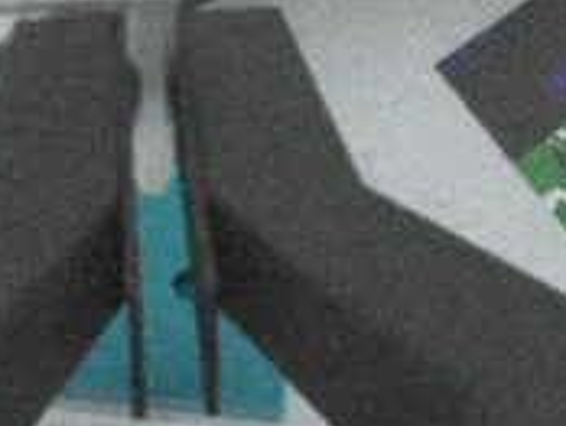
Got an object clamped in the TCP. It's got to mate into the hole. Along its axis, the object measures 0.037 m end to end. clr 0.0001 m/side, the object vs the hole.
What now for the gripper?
Twist the object 8° clockwise, as seen from its rear end. Move the object 4 mm right and 2 mm to the far side. Then push it straight in.
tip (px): (152, 176)
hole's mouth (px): (188, 285)
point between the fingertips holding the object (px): (149, 60)
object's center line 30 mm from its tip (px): (150, 16)
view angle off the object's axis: 22°
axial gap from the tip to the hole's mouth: 37 mm
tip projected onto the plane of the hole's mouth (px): (153, 304)
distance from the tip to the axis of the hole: 5 mm
